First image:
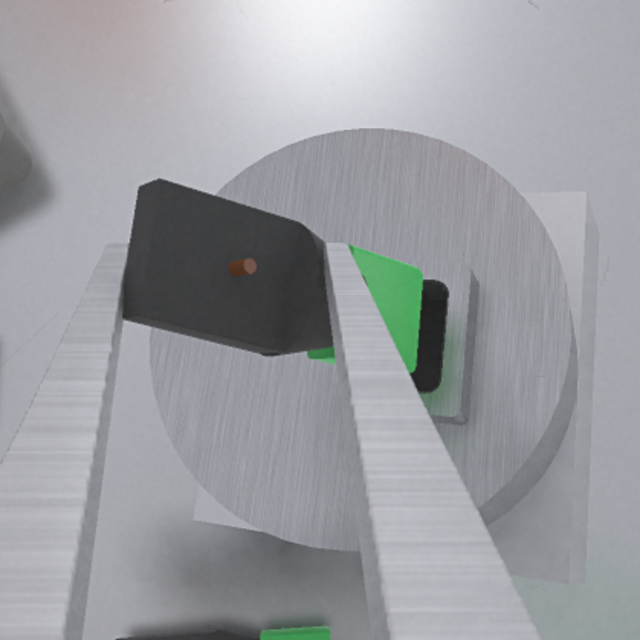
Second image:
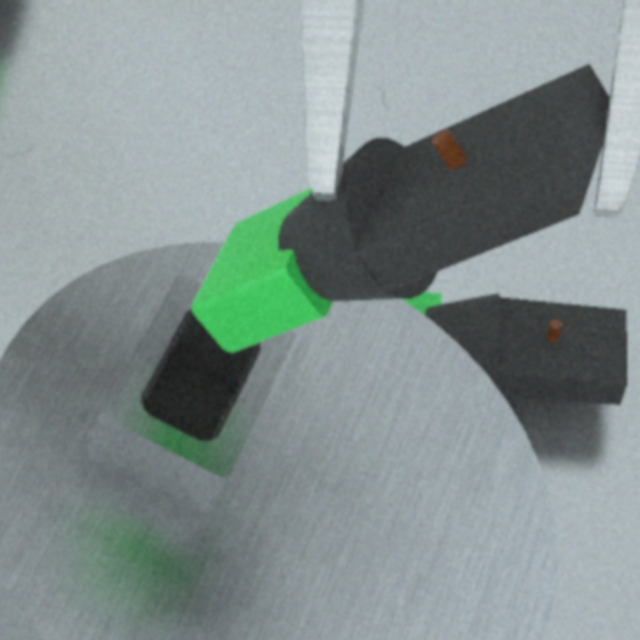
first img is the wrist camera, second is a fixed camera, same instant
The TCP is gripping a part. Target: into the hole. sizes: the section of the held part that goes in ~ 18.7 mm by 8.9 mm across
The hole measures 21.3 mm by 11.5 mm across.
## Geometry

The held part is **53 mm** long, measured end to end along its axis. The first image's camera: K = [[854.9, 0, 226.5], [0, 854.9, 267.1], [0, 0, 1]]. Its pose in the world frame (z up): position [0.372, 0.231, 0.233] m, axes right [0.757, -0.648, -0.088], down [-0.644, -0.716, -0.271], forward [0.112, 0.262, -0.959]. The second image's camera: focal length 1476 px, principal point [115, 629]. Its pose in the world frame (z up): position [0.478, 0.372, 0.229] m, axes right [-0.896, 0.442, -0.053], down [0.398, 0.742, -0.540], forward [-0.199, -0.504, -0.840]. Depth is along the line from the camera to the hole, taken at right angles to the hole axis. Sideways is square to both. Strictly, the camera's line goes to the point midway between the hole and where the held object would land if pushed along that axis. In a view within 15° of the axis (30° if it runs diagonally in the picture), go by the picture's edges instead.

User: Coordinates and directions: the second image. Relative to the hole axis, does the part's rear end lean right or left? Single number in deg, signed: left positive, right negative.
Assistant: -31
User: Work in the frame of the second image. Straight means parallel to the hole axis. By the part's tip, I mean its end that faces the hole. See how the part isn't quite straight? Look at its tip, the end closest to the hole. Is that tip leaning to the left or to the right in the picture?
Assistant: Left
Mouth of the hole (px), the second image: [202, 373]
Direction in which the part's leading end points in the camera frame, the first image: [0.81, 0.23, 0.53]
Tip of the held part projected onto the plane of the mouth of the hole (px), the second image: [195, 360]
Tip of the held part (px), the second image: [231, 288]
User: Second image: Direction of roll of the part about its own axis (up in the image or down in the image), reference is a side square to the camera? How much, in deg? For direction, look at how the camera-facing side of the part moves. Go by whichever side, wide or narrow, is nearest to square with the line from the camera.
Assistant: 28 deg down
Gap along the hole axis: 16.9 mm
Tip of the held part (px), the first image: [401, 322]
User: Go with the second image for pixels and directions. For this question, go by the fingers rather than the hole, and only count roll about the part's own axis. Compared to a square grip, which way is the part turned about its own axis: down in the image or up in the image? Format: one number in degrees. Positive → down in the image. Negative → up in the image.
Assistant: -13
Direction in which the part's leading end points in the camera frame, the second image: [-0.68, 0.15, 0.72]
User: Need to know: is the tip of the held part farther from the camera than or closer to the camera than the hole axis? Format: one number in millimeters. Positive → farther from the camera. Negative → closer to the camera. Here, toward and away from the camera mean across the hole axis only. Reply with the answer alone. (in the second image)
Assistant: 1.6
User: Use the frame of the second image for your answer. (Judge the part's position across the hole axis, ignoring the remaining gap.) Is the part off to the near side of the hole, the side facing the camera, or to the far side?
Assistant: far
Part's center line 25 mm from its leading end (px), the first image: [290, 290]
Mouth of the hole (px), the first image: [412, 334]
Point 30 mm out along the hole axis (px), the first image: [374, 292]
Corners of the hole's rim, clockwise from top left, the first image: [388, 280], [447, 282], [437, 392], [376, 386]
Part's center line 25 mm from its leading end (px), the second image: [380, 224]
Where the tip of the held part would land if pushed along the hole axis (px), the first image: [420, 343]
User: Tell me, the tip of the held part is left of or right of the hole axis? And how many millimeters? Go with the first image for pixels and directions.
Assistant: 1.4 mm right
